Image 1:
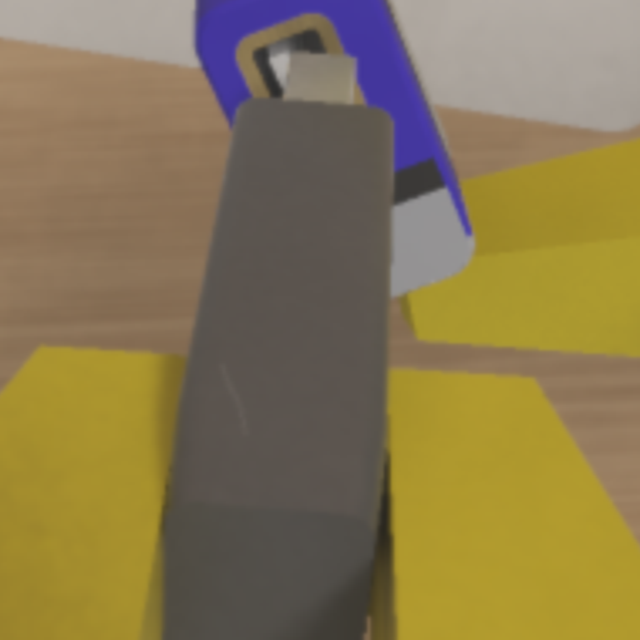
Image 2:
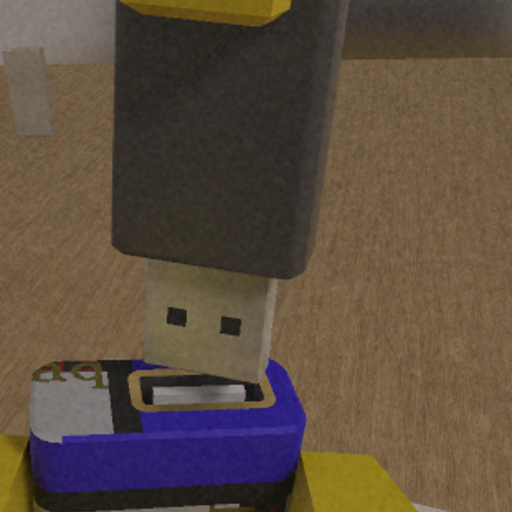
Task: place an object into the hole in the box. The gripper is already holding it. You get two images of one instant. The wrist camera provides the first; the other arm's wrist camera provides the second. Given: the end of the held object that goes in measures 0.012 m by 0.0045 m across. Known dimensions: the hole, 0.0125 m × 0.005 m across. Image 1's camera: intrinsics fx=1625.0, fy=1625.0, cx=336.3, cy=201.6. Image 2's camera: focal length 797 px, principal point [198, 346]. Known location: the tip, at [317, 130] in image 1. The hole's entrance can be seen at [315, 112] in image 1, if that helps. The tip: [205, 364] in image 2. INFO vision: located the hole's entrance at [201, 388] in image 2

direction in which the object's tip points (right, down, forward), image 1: [0.04, -0.52, 0.85]
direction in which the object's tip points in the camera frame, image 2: [-0.07, 0.89, 0.44]
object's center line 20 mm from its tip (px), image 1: [300, 293]
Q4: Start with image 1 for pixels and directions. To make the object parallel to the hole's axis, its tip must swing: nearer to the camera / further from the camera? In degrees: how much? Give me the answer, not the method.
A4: 1° further
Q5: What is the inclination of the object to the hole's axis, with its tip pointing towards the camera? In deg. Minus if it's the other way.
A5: 1
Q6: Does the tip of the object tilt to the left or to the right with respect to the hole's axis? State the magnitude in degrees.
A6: 6° right
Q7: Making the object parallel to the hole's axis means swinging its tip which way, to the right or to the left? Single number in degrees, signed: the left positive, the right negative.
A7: 6
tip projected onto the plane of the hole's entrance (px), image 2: [202, 389]
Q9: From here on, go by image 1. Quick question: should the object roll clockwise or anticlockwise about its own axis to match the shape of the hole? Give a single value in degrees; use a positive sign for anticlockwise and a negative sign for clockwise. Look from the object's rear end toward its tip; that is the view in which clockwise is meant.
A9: 25
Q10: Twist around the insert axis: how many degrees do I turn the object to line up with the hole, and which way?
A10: 25°, counterclockwise
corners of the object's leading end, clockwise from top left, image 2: [155, 344], [268, 365], [259, 385], [141, 363]
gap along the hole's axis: 3 mm
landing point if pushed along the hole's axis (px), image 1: [315, 110]
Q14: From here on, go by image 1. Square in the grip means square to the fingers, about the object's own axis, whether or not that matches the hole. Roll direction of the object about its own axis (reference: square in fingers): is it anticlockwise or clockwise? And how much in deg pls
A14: 0°
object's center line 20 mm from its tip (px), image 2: [221, 166]
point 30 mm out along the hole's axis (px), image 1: [344, 354]
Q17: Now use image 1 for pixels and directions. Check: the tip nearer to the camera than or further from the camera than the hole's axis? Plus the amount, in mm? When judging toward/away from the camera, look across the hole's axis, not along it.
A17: 0 mm
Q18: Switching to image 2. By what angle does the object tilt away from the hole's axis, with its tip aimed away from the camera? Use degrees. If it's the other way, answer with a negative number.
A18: -6
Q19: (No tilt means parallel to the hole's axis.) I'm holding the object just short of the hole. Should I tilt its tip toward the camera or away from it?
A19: Away from the camera.
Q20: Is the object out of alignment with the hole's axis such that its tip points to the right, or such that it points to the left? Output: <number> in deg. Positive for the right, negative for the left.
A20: 1
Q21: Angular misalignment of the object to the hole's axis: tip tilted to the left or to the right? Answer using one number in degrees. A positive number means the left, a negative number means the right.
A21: -1
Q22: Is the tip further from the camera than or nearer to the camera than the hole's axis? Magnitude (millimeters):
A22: 0 mm
